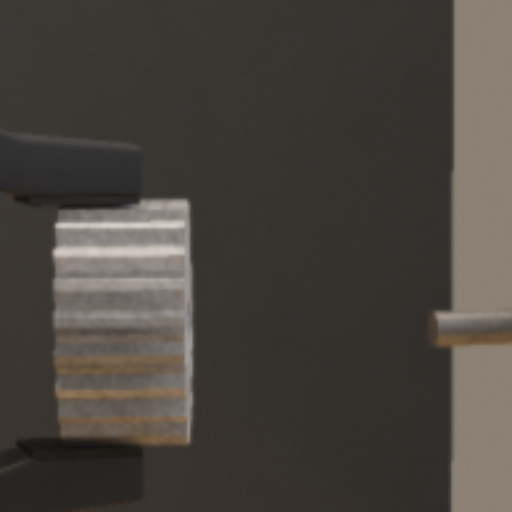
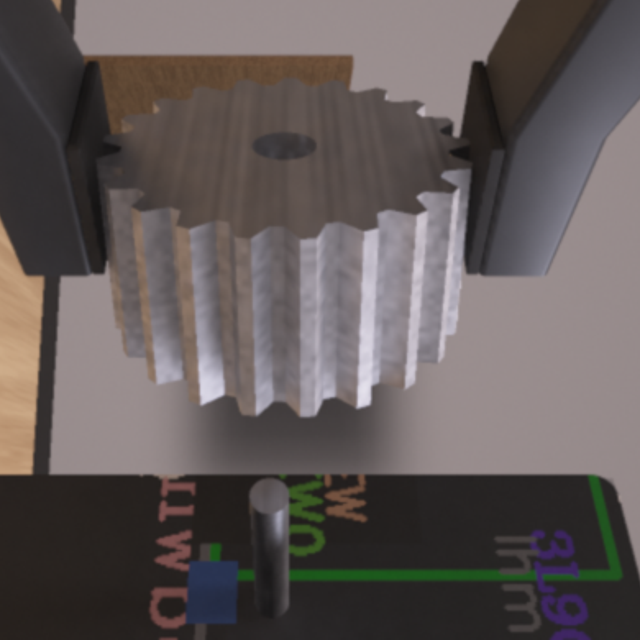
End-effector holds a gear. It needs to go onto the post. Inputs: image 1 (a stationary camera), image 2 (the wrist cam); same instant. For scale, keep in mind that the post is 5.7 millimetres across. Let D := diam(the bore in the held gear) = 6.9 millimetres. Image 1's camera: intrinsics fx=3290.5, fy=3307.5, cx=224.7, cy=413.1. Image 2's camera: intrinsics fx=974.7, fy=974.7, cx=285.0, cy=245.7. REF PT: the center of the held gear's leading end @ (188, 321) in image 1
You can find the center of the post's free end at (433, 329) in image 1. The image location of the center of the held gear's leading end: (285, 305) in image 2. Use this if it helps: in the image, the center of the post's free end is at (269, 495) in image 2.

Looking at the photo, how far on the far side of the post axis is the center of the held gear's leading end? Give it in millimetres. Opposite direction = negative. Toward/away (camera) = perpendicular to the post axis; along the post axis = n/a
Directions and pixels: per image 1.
1.5

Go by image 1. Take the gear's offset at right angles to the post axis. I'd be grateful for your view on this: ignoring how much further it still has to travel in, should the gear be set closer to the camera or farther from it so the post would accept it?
closer

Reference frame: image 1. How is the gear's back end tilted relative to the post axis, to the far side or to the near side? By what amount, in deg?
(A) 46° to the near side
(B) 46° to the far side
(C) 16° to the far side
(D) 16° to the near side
C

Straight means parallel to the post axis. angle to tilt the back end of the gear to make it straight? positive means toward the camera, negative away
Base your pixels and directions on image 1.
+16°

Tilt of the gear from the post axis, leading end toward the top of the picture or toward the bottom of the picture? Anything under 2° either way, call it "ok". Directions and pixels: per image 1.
ok

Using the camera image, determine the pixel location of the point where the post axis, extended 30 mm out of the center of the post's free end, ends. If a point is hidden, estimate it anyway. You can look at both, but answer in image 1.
(256, 335)

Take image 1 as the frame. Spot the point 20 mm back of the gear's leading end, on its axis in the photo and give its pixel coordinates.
(64, 323)

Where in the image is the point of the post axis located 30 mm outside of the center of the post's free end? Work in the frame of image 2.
(266, 373)

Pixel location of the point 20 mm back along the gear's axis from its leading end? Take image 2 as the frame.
(284, 148)

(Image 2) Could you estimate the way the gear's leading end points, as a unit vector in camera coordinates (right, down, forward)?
[0.01, 0.86, 0.51]

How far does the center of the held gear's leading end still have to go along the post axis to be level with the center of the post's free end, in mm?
40.8 mm

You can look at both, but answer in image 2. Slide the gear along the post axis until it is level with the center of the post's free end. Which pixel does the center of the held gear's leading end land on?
(285, 484)

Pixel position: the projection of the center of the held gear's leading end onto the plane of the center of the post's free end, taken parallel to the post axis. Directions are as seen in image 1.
(429, 313)

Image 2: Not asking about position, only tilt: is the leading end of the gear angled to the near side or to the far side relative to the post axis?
Near side

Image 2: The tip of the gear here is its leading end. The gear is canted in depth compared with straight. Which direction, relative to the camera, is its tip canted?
Toward the camera
